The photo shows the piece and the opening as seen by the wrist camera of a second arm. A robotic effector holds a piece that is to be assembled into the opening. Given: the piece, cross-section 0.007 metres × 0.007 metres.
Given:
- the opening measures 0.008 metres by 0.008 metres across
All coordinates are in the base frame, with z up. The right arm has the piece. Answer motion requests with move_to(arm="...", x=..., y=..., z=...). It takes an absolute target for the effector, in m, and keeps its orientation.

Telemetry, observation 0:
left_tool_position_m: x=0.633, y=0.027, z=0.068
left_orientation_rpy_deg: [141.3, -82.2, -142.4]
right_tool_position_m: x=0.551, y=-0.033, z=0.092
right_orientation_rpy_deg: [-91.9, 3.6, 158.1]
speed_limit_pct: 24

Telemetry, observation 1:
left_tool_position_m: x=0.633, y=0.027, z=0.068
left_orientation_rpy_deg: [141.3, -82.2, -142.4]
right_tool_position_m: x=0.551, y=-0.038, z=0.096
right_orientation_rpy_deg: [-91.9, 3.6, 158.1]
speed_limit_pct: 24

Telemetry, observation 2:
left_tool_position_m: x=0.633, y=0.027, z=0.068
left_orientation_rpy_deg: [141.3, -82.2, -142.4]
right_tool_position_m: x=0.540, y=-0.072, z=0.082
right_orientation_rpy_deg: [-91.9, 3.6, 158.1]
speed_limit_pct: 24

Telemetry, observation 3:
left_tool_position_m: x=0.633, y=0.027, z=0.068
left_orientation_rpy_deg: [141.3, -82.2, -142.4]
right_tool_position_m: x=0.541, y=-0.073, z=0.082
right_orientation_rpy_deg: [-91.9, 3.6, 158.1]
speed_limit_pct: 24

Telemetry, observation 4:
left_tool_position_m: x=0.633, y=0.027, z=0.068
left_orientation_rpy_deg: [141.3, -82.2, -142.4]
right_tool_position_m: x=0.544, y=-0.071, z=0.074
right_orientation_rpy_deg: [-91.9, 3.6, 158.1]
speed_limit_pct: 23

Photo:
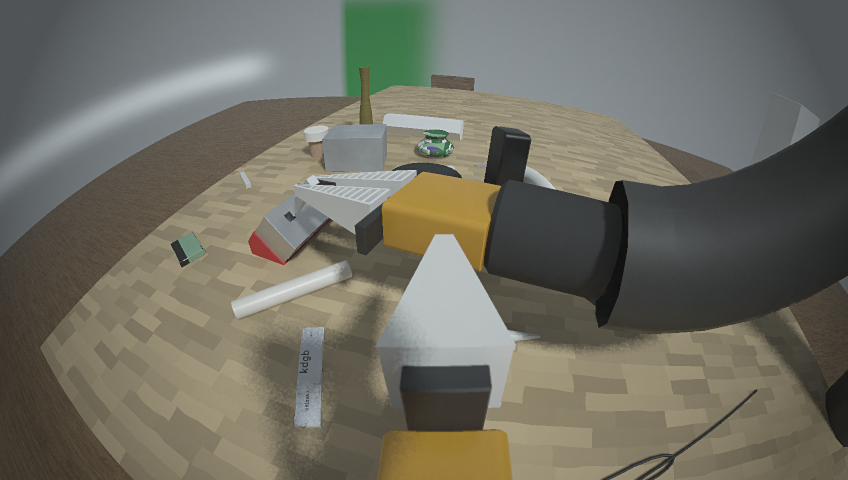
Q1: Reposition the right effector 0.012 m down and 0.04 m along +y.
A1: move_to(arm="right", x=0.544, y=-0.031, z=0.062)
